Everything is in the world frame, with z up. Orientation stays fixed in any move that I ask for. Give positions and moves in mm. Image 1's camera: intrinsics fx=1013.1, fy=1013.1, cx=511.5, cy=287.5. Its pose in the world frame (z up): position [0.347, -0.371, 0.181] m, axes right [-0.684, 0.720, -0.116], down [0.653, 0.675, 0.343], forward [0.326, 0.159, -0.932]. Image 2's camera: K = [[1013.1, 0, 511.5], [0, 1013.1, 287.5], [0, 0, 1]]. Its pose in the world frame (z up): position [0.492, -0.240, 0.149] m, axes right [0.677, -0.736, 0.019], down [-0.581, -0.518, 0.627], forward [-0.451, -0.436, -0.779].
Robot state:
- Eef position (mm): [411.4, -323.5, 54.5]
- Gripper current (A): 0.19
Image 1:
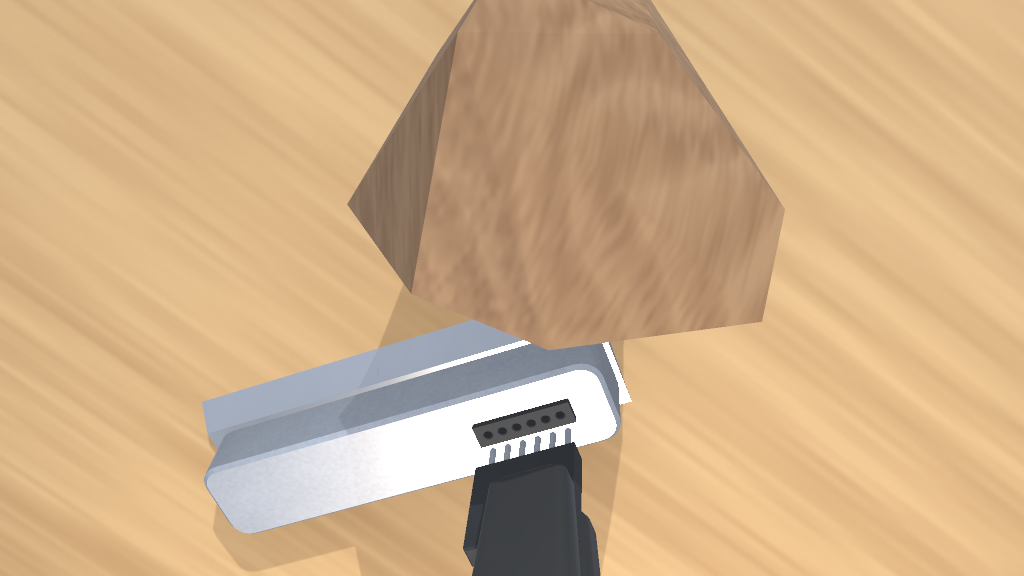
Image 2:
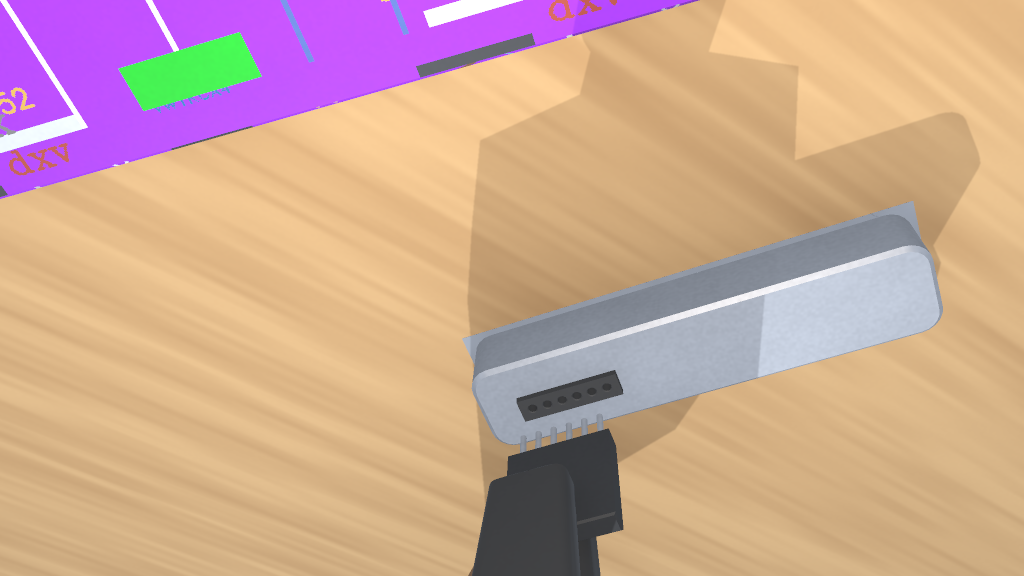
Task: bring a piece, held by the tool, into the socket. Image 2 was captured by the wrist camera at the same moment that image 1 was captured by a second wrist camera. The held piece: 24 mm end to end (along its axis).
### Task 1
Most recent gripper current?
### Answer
0.19 A
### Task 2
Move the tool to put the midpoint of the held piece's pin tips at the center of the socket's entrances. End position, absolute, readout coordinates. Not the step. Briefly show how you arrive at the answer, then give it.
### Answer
Now at [411.4, -323.5, 54.5]
Move by [1.5, -0.9, -5.8]
x: 411.4 + 1.5 = 412.9
y: -323.5 - 0.9 = -324.4
z: 54.5 - 5.8 = 48.7
So: [412.9, -324.4, 48.7]
